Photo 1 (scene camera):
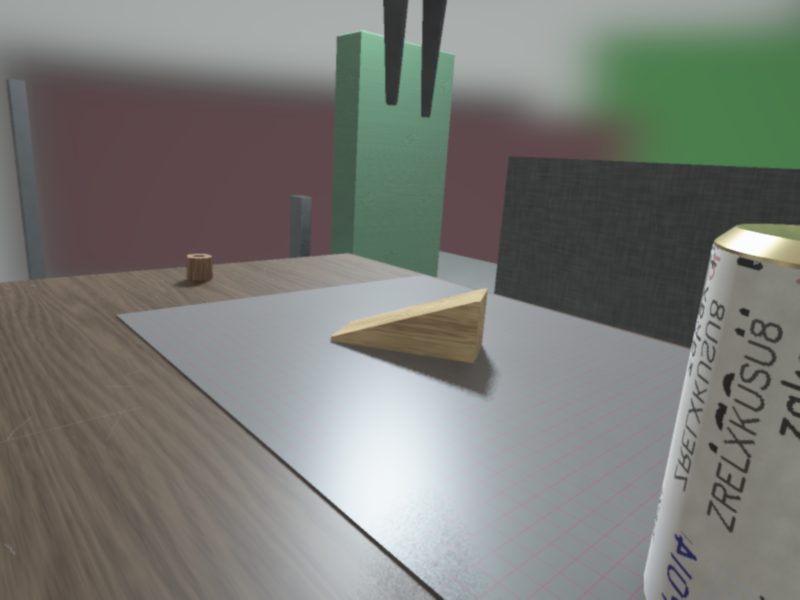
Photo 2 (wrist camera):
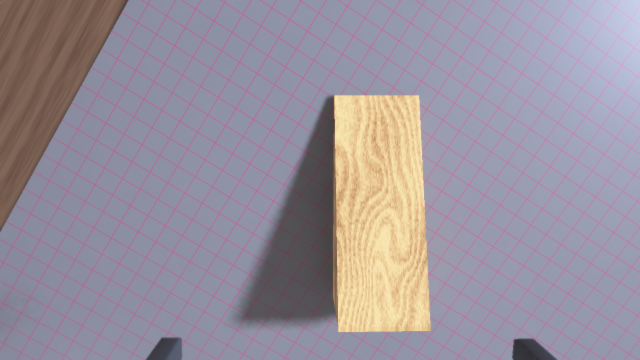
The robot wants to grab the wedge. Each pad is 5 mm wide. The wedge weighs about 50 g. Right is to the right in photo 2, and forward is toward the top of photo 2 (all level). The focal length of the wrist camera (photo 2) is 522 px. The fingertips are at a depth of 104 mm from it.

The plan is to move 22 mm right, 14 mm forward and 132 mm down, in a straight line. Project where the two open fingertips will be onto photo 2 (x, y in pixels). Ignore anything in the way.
(299, 170) and (446, 173)

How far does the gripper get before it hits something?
All the way
